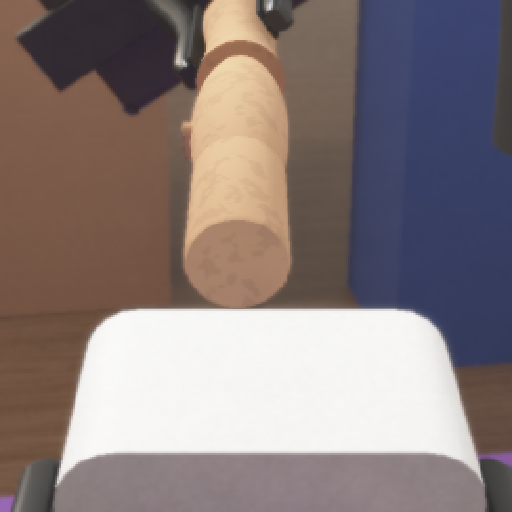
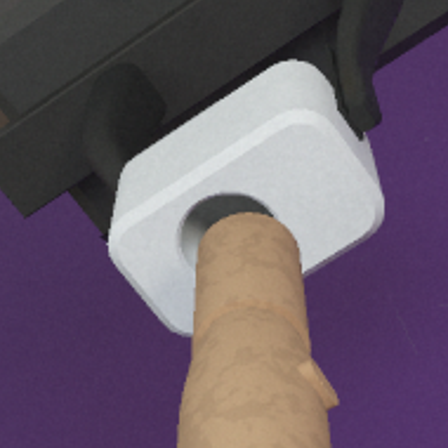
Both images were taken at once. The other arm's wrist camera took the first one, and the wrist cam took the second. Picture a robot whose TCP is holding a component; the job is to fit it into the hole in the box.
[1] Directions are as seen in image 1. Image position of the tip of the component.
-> (237, 264)
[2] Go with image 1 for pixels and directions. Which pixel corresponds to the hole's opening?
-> (290, 392)
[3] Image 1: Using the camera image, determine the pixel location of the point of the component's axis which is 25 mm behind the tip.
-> (239, 172)
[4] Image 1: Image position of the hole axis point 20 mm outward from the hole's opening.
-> (285, 291)
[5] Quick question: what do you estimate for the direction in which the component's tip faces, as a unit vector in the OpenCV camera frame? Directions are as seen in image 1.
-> [0.00, 0.42, -0.91]
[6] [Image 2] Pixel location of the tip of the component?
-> (248, 257)
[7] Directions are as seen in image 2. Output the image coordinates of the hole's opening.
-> (230, 242)
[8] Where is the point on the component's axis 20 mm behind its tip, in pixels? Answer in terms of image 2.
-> (250, 337)
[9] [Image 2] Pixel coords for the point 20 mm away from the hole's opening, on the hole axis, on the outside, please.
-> (230, 310)
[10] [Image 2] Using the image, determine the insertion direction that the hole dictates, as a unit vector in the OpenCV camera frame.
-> [-0.01, -0.39, 0.92]
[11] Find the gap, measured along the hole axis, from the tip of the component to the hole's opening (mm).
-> 19
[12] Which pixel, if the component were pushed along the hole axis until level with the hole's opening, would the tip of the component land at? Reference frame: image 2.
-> (246, 196)
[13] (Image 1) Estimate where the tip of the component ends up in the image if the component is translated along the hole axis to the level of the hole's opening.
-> (235, 358)
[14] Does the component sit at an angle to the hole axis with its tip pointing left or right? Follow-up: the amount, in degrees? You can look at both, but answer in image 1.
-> 0 deg
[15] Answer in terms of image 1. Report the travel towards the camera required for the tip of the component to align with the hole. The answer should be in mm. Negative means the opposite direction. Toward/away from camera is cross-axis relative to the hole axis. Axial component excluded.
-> -5
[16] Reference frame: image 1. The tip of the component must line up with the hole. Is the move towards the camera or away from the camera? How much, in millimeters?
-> 5 mm away
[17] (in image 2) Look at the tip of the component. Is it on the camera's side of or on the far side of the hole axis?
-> Camera's side
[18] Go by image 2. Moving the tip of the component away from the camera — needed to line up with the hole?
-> Yes
